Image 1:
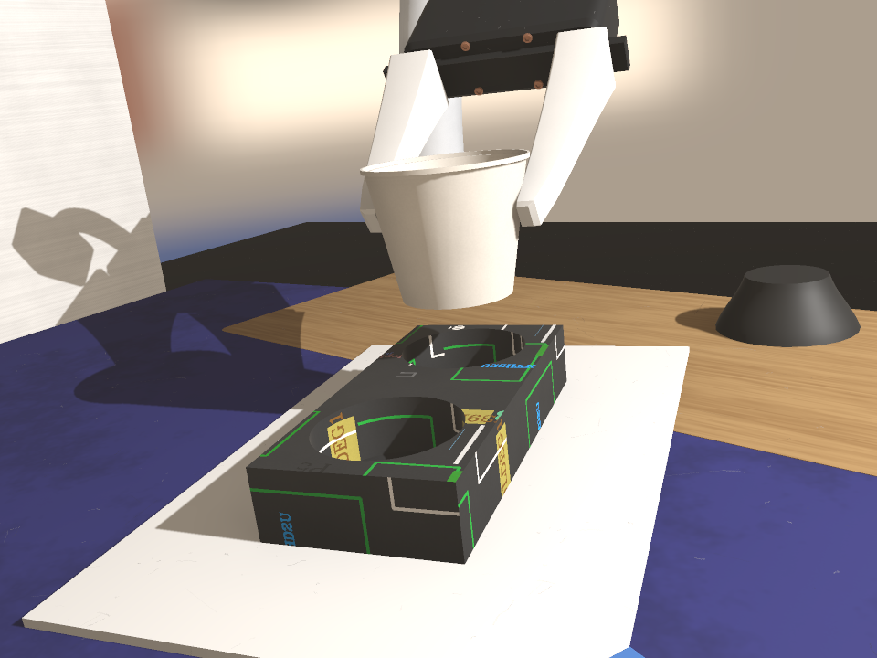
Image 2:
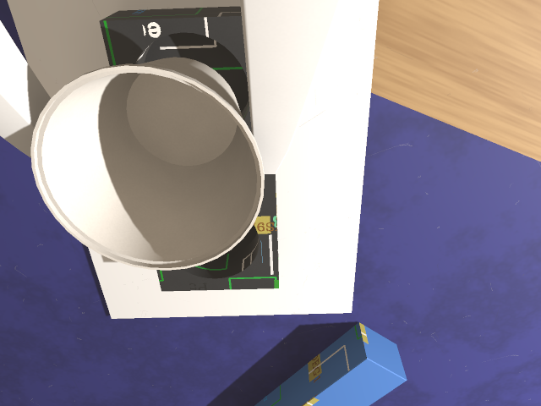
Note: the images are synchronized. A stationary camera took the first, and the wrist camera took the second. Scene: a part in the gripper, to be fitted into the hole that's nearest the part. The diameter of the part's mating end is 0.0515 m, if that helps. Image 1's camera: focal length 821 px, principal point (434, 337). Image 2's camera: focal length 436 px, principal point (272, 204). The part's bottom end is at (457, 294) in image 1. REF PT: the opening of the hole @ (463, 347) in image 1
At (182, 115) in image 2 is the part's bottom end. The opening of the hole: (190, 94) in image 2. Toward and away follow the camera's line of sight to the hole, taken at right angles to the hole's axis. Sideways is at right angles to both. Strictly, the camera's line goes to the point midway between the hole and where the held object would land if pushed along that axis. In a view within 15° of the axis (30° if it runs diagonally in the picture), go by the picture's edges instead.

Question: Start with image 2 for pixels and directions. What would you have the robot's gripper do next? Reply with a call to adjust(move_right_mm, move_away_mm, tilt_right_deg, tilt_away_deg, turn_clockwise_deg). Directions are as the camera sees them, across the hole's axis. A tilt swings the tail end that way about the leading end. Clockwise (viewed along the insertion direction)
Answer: adjust(-0.8, -0.7, 0, 0, 0)
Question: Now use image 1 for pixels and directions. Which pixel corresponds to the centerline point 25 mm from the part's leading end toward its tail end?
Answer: (452, 241)
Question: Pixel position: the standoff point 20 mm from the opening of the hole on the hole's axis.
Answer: (459, 306)
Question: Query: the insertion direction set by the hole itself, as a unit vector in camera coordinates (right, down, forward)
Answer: [0.11, 0.95, 0.29]
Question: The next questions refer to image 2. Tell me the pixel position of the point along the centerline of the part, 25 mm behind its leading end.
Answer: (171, 137)
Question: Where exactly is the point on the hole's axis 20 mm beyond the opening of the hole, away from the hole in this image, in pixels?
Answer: (184, 108)
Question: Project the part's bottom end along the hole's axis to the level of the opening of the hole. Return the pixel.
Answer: (191, 96)
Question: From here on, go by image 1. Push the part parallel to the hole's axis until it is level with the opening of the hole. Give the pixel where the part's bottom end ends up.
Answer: (463, 347)
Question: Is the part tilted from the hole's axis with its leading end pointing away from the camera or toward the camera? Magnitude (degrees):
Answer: 0°
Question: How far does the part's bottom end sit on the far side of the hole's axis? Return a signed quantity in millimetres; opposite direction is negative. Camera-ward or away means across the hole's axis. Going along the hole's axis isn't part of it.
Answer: -1
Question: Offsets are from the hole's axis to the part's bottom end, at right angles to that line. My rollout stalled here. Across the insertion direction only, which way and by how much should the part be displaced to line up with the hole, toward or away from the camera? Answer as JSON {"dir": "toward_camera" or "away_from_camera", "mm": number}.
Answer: {"dir": "away_from_camera", "mm": 1}
